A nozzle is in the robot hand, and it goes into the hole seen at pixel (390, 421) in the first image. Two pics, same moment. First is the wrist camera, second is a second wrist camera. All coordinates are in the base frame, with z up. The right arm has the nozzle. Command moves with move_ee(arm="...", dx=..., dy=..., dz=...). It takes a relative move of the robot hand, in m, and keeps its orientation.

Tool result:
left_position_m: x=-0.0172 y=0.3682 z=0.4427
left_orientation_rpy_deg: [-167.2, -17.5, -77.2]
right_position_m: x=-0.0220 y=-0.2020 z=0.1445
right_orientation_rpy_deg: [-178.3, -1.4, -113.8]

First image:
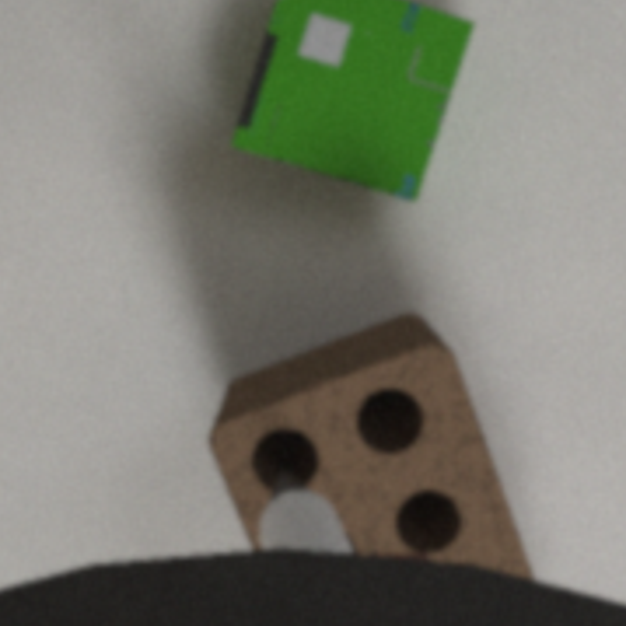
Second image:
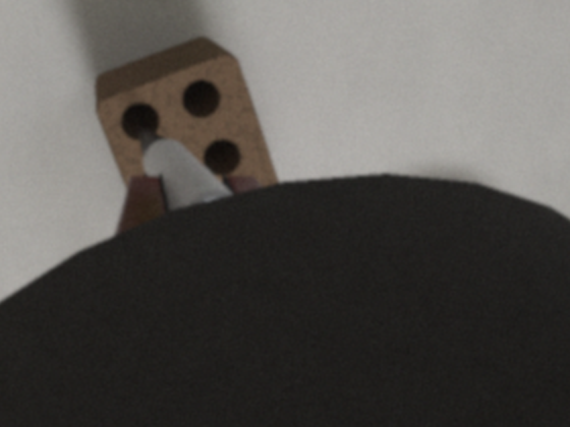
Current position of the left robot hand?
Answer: x=-0.0172 y=0.3682 z=0.4427
